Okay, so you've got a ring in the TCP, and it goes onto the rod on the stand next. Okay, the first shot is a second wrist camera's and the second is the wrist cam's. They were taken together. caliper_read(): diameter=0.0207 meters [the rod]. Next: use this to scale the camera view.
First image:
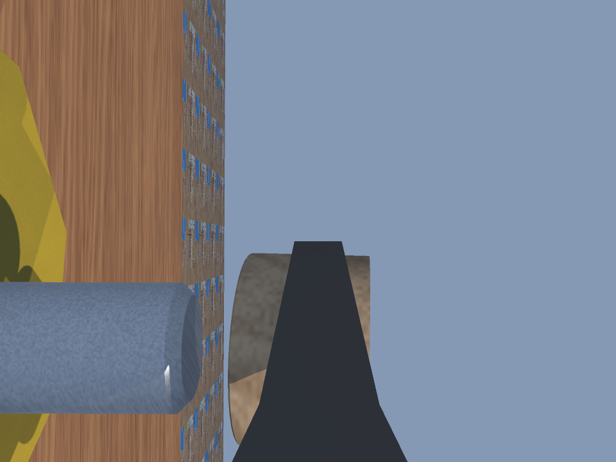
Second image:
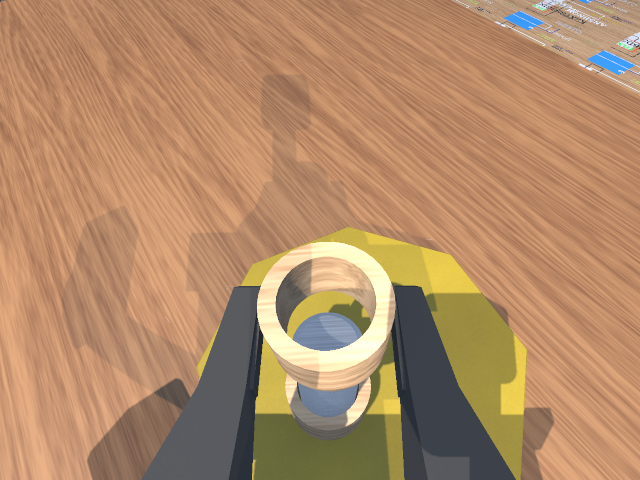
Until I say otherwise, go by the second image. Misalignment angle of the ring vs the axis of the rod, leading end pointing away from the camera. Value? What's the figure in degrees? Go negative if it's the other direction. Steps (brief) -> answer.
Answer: If it were straight, the ring would be seen about 23° from end-on
It's seen about 19° from end-on
Its tail end leans 23 - 19 = 4° toward the camera, so its leading end points away from the camera
Answer: 4

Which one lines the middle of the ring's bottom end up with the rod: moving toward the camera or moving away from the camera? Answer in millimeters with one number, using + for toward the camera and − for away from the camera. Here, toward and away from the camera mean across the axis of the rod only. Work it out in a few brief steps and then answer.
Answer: The second image: leading end at (329, 330), rod at (328, 343)
The first image: leading end at (248, 346), rod at (192, 346)
Let g be the gap along the axis, d the offset away from the second image's camera, and s the offset to the right in the second image
s ≈ 0.4 mm
In the second image it looks 3.4 mm out along the axis: 0.36 g + 0.93 d = 3.4
In the first image it looks 8.8 mm out along the axis: 0.98 g + 0.09 d + 0.18 s = 8.8
Solving: g = 8.9 mm, d = 0.2 mm
Answer: 0.2

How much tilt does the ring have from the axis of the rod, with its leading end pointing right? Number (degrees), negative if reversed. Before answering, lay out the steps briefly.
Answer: Leading end at (329, 330)
10 mm back along its center line: (327, 315)
If it were straight, that would be at (329, 313)
The difference has a component of 2.0 px left
At about 4.18 px/mm, that's 2.0 / 4.18 = 0.5 mm
Its tail end leans asin(0.5 / 10) = 3° that way, so its leading end points right
Answer: 3
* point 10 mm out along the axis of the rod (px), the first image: (254, 347)
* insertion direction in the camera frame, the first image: [-1.00, 0.00, 0.01]
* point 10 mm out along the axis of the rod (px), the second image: (328, 329)
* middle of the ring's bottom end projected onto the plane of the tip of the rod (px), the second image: (329, 342)
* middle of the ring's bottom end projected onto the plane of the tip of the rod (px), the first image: (193, 346)
